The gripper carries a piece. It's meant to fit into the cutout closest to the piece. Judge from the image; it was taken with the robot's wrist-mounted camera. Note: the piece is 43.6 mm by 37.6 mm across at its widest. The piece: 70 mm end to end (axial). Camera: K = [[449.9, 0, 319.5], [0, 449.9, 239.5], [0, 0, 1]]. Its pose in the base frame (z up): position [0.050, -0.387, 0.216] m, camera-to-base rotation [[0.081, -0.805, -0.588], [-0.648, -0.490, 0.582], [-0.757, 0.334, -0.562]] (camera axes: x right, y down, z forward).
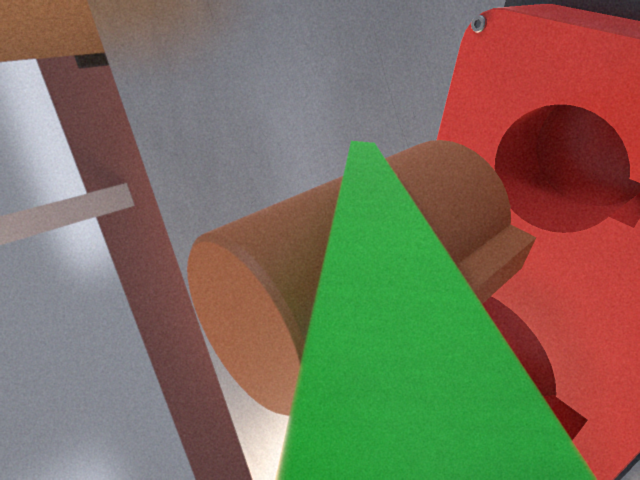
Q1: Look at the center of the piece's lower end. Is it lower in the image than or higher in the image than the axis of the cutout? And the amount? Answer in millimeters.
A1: higher, 5.2 mm

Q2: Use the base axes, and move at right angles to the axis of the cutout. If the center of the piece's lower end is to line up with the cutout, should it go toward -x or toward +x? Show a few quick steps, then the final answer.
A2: Move toward the bottom of the picture ≈ 5.2 mm, along [-0.63, -0.78, 0.00]
Move away from the viewer ≈ -9.1 mm, along [-0.78, 0.63, 0.00]
x: 5.2 × -0.63 + -9.1 × -0.78 = 3.8 mm
Answer: +x

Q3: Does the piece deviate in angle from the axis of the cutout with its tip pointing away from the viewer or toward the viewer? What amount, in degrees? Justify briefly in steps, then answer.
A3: Tip at (446, 206)
50 mm back along its center line: (315, 284)
If it were straight, that would be at (306, 275)
The difference has a component of 3.9 px toward the viewer
At about 2.43 px/mm, that's 3.9 / 2.43 = 1.6 mm
Its rear end leans asin(1.6 / 50) = 2° that way, so its tip points away from the viewer
Answer: away, 2 deg

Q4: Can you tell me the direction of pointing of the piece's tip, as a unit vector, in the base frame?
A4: [0.01, 0.06, -1.00]

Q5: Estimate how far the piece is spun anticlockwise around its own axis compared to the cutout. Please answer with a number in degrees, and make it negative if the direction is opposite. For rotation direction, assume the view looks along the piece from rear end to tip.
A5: -1

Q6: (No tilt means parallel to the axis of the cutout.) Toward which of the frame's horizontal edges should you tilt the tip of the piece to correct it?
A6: Toward the bottom edge

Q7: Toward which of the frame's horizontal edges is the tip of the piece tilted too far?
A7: Toward the top edge

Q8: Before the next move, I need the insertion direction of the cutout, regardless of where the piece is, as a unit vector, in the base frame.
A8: [0.00, 0.00, -1.00]

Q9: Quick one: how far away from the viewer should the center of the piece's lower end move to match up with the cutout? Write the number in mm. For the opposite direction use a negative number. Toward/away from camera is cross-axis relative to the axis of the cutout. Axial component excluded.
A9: -9.1
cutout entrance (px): (554, 171)
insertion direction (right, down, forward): [0.76, -0.33, 0.56]
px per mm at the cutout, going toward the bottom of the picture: 3.2
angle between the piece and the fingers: 46 deg
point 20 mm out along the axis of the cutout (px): (522, 188)
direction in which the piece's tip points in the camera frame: [0.72, -0.37, 0.59]

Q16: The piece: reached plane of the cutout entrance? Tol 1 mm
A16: no
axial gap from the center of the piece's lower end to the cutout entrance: 41.4 mm
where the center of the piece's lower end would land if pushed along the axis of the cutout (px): (522, 169)
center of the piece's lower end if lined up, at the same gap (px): (480, 211)
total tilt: 4 deg
